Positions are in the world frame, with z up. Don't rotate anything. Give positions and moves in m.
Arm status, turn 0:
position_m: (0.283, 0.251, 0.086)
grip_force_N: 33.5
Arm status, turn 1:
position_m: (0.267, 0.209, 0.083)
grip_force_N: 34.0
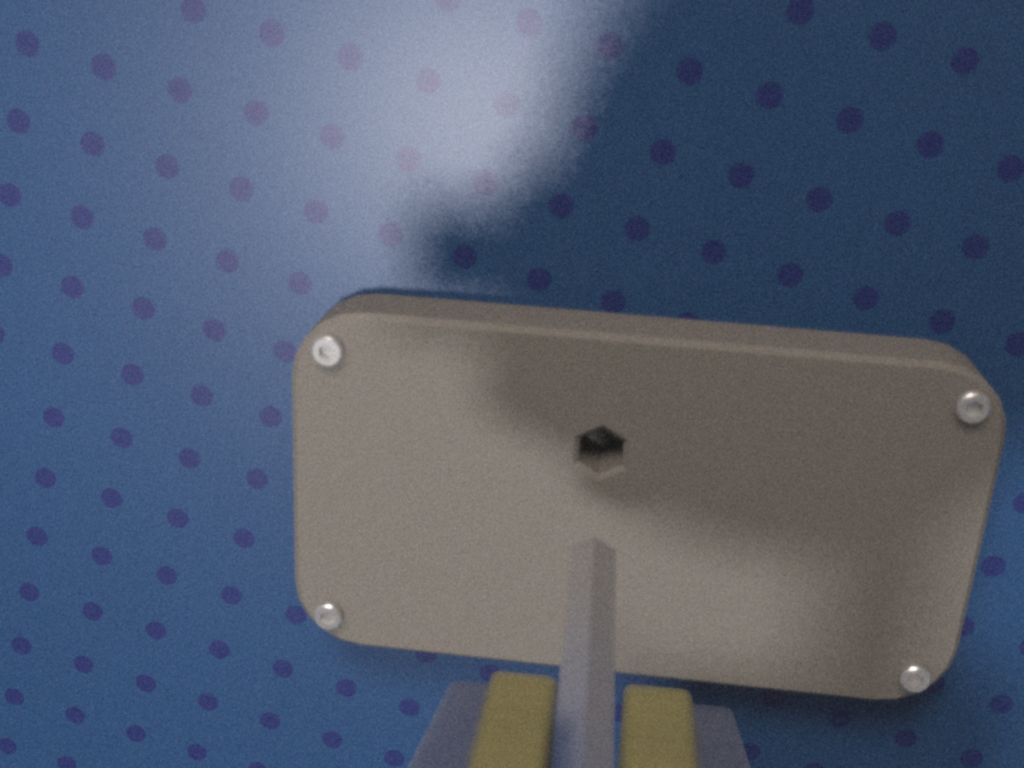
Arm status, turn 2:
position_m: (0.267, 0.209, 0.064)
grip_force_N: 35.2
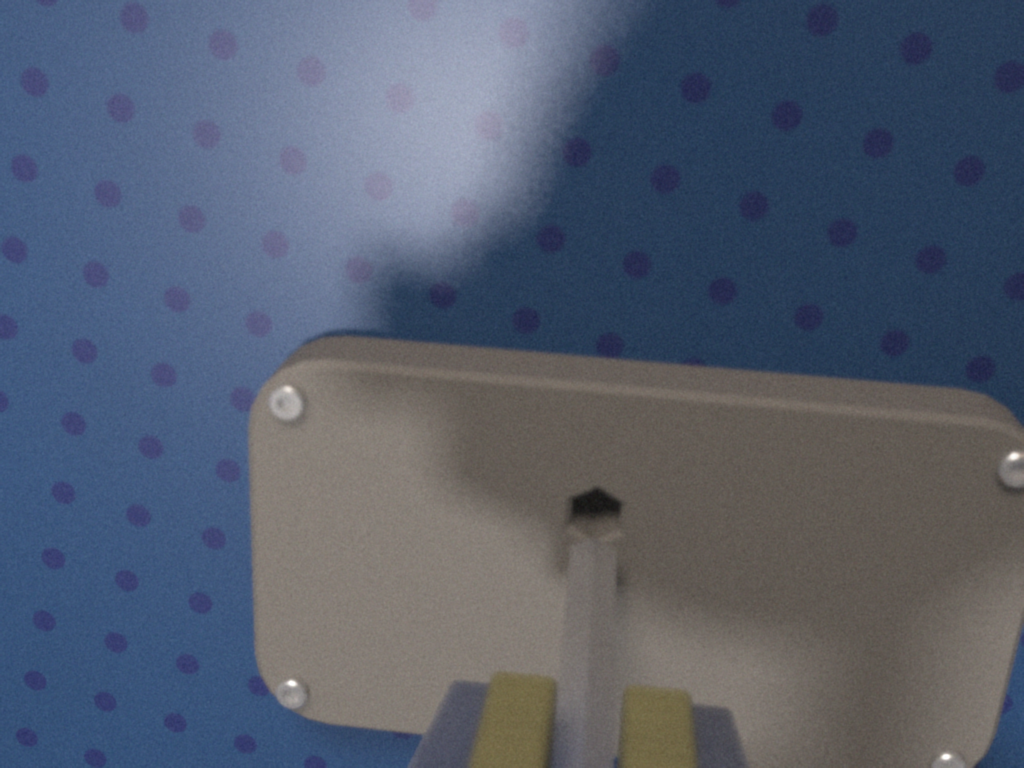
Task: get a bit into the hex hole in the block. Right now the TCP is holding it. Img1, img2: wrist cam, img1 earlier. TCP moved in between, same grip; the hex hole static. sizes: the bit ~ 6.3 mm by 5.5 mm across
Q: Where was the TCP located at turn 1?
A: (0.267, 0.209, 0.083)
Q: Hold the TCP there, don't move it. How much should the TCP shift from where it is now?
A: (0.000, 0.000, 0.000)
